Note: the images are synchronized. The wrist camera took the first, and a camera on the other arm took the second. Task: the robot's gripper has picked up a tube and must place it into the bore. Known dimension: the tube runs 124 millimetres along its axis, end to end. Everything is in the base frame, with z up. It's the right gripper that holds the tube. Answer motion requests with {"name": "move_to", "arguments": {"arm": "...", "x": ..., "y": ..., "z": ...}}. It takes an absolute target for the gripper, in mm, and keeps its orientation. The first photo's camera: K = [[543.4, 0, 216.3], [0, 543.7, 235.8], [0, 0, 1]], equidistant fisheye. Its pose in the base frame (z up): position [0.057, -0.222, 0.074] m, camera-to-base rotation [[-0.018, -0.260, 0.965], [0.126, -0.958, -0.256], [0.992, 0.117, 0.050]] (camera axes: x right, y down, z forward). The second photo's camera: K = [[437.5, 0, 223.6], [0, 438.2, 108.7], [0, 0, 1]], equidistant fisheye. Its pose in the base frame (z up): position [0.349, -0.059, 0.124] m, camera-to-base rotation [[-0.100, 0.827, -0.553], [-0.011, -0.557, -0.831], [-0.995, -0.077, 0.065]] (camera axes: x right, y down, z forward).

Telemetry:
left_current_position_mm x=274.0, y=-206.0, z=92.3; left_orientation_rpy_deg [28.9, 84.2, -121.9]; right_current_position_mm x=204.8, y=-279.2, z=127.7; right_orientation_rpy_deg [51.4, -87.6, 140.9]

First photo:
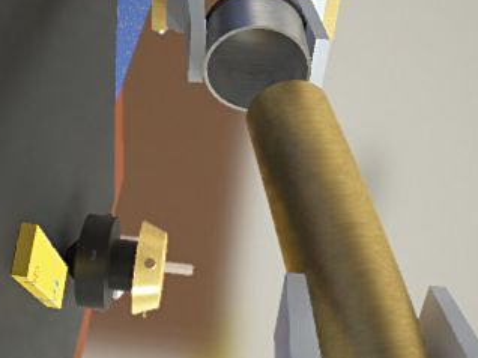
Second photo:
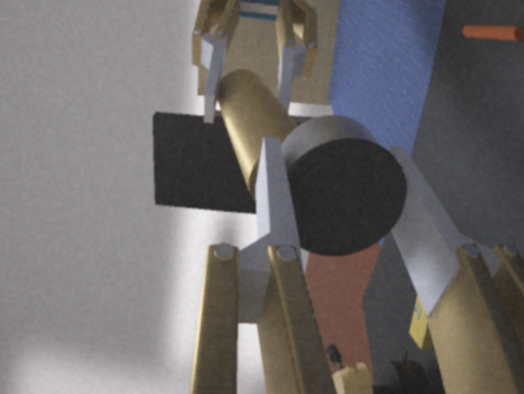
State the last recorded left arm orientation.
[28.9, 84.2, -121.9]
